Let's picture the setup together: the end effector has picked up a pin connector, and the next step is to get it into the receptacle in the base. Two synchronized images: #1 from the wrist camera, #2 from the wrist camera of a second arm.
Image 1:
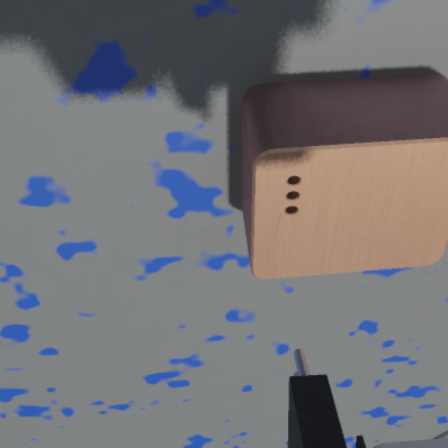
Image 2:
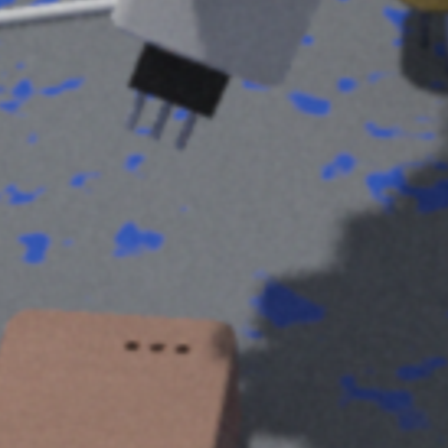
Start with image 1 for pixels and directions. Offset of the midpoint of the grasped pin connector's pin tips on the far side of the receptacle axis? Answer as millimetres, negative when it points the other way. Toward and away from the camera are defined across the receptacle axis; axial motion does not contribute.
-1.9
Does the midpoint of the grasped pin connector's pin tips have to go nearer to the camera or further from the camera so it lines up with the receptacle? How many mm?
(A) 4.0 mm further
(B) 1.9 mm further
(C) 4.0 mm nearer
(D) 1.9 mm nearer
B
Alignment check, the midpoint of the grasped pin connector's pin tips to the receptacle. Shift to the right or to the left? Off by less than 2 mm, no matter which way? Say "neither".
Right
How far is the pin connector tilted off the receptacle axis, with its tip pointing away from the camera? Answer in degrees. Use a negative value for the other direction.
+22.7
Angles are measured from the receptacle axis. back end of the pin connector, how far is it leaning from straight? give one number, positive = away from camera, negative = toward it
-22.7°
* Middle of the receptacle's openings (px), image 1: (292, 196)
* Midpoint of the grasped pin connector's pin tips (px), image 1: (298, 375)
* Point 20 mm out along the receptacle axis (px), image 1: (313, 298)
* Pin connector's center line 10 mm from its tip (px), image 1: (309, 427)
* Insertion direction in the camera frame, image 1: [-0.13, -0.73, 0.67]
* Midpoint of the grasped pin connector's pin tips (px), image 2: (154, 137)
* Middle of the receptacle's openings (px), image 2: (157, 346)
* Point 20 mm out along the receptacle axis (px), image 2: (146, 233)
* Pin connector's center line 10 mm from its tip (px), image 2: (179, 78)
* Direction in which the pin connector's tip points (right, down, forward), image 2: [-0.31, 0.78, 0.54]
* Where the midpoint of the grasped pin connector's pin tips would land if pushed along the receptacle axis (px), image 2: (171, 326)
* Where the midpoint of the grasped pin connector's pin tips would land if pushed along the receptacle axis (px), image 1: (266, 192)
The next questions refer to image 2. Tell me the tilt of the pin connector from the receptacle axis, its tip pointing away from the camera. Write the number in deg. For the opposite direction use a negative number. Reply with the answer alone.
+3.9
